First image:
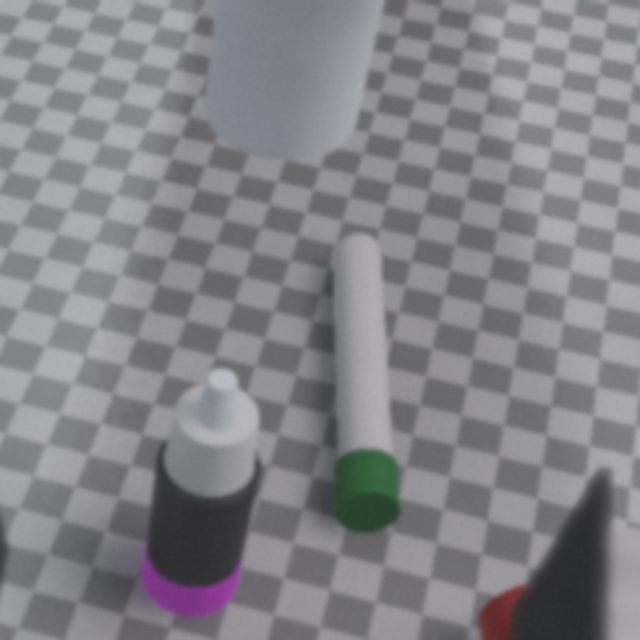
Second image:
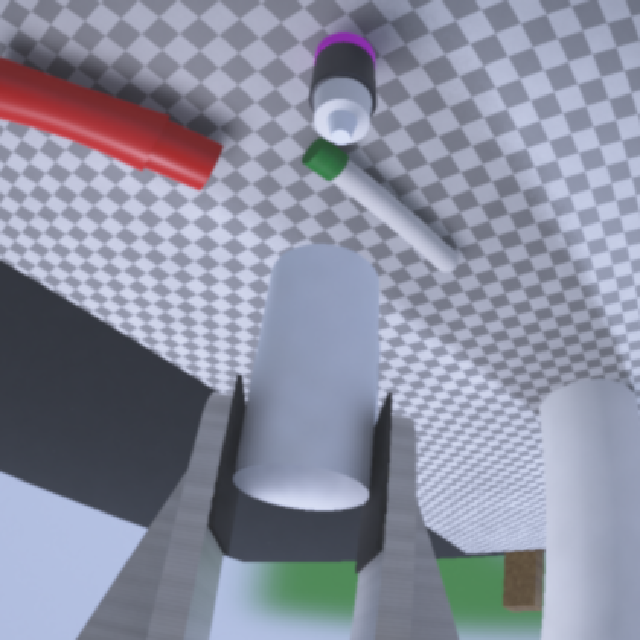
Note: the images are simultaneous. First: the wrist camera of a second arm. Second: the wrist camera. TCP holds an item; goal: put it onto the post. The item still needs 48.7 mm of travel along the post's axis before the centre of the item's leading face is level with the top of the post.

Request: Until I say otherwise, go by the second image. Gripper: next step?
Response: Shift the item 0.1 cm right and 0.1 cm toward the camera. Then push it straight on.
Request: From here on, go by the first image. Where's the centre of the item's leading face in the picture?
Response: (279, 114)
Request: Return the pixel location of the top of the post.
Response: (222, 379)
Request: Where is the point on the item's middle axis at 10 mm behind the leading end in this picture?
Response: (291, 43)
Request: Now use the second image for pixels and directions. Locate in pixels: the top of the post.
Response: (340, 137)
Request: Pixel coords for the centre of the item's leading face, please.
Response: (325, 281)
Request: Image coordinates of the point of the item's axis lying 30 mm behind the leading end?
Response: (308, 429)
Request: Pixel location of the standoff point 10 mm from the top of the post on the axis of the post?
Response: (339, 158)
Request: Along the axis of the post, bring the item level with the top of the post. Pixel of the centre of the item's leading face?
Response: (337, 141)
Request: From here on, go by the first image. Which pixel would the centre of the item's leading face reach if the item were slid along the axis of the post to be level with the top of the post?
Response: (232, 379)
